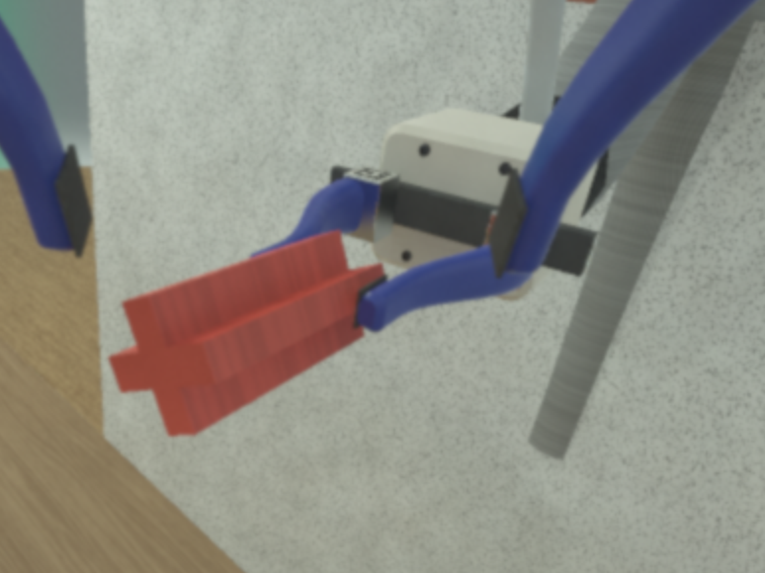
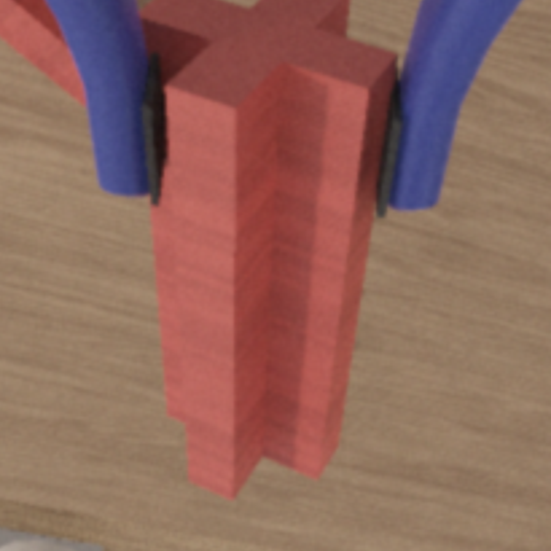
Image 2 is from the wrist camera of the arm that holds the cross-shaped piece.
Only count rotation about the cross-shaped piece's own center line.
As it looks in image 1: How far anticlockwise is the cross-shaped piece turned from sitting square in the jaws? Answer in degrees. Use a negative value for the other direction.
25.7

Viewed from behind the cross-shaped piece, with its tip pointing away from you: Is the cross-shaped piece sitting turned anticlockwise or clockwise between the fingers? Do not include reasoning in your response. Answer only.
clockwise

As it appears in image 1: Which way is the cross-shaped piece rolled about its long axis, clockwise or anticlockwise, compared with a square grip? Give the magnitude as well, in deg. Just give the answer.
anticlockwise, 25.7 degrees

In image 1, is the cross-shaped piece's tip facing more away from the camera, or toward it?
toward

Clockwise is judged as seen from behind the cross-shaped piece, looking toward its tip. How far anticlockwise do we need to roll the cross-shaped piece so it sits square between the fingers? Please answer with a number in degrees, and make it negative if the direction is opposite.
25.7
